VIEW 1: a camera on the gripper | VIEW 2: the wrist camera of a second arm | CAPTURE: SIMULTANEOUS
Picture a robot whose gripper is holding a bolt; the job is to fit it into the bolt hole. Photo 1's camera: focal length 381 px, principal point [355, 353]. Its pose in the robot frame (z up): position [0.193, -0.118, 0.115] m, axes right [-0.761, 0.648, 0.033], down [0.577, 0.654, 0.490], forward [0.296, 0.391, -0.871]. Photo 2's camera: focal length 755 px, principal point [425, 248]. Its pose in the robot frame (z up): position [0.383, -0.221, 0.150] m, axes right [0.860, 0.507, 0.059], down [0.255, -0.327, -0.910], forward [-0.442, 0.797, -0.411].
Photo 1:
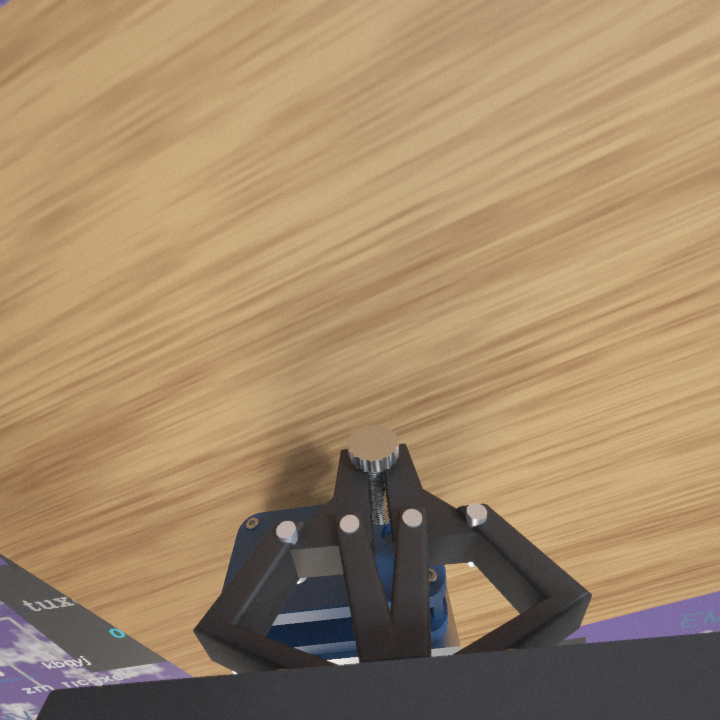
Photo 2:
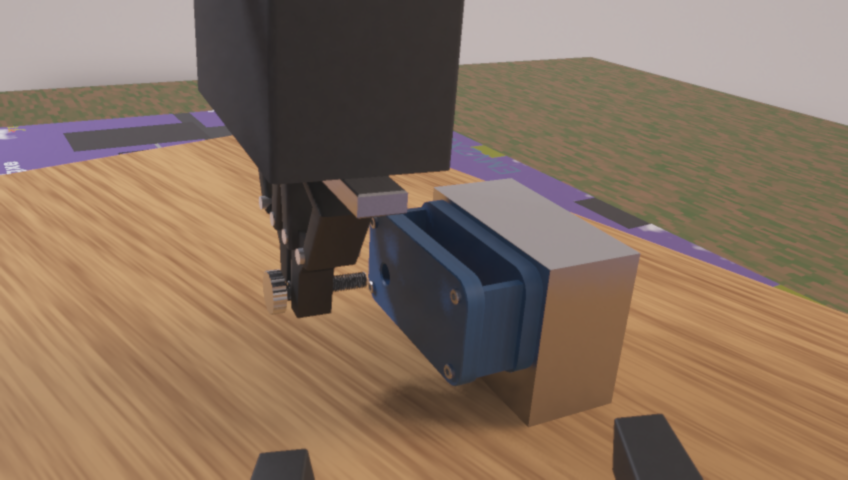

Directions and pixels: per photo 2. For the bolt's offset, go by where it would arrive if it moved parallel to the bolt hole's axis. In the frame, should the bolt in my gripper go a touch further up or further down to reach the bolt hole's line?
up

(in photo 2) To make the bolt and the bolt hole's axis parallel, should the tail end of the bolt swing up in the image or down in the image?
Down

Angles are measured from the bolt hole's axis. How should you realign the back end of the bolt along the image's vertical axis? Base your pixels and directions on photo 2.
Tilt it down

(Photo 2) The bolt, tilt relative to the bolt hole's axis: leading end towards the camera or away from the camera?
Towards

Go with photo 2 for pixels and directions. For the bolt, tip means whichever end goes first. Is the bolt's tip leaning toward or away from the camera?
It's leaning toward the camera.

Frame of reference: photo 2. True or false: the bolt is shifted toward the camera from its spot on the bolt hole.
True

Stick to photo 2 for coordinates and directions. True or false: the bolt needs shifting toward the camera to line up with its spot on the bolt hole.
False
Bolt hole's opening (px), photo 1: [392, 532]
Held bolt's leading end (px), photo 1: [380, 518]
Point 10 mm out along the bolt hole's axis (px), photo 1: [389, 512]
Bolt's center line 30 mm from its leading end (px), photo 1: [373, 450]
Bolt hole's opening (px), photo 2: [384, 274]
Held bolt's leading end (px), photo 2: [364, 279]
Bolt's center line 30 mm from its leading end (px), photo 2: [277, 291]
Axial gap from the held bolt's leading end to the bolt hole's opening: 9 mm
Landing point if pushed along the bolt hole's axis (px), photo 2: [388, 275]
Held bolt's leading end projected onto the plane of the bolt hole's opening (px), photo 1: [383, 535]

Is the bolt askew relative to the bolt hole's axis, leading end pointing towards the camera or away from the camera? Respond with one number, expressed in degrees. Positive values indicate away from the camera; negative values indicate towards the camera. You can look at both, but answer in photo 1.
1

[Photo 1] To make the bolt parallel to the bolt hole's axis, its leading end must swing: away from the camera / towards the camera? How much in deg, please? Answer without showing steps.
Towards, 1°
